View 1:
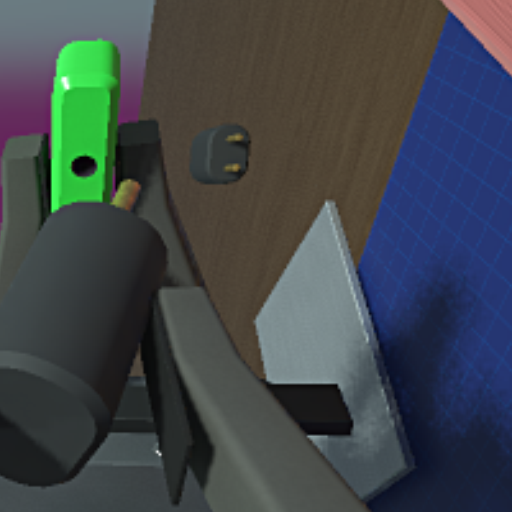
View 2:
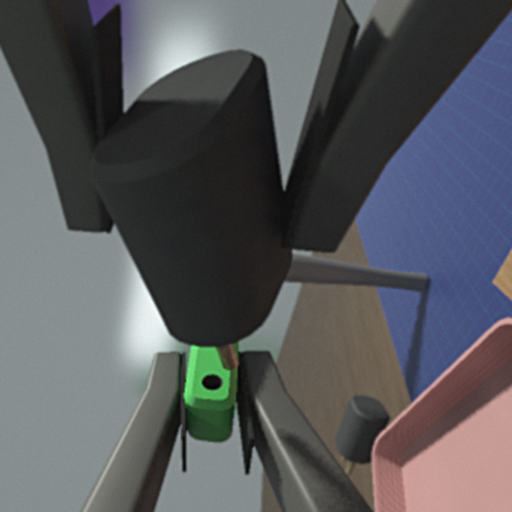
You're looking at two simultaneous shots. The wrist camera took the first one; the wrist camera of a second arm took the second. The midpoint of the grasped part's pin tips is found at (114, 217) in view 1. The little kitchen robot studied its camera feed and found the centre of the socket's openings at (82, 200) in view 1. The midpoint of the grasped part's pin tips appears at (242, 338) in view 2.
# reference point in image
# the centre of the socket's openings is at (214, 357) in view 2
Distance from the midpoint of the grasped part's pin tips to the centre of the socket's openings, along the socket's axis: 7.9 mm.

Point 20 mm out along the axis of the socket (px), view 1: (79, 250)
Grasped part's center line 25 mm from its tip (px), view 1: (83, 287)
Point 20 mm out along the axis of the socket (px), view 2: (216, 308)
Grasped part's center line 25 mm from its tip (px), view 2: (222, 272)
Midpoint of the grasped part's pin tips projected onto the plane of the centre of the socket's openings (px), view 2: (240, 356)
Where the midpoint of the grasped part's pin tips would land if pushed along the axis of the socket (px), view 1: (114, 198)
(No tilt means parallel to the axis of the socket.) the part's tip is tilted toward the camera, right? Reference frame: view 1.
yes
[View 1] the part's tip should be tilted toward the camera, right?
no
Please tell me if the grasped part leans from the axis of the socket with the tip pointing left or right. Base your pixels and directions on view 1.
Right
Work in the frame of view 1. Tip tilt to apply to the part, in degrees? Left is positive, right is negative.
+14°
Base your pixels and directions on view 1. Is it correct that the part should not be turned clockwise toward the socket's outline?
Yes
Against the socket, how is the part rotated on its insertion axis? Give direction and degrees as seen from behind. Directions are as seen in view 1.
Clockwise 18°
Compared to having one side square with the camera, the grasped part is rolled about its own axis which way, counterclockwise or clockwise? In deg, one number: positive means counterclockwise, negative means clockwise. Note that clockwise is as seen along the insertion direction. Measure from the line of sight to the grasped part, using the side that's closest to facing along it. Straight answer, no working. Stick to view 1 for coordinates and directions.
-3
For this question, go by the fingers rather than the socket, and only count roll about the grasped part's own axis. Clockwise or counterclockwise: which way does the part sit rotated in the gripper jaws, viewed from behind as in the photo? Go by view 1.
Clockwise
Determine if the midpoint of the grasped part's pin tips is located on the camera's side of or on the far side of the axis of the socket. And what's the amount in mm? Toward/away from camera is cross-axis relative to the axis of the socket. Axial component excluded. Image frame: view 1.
0.6 mm to the camera's side
